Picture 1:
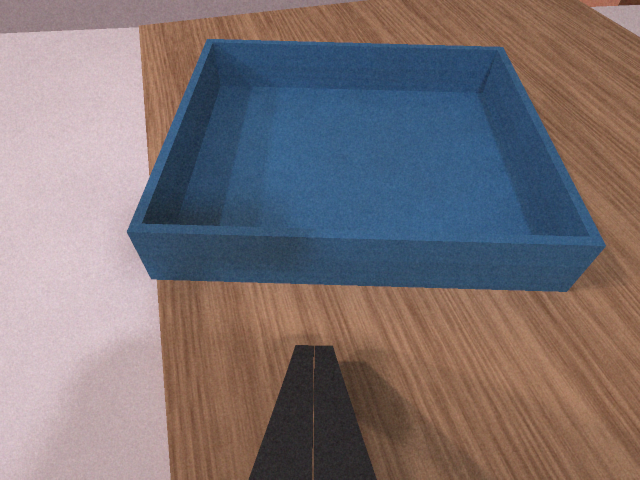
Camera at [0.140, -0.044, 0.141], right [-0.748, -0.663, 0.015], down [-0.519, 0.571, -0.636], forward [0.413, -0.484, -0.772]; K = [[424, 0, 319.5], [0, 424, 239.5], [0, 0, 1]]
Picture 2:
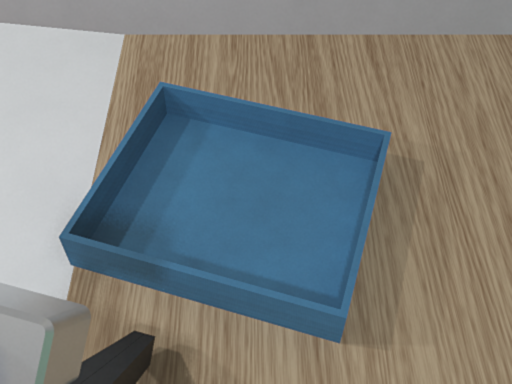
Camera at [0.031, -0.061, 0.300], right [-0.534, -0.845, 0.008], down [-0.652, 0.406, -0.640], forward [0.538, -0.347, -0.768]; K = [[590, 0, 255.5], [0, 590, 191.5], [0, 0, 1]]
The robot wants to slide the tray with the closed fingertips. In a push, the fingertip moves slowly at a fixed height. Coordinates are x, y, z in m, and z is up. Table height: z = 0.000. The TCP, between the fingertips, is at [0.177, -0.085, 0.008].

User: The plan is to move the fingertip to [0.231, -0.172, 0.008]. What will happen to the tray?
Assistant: It slides along with almost no turn.

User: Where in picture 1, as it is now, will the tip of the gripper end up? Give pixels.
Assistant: [351, 162]
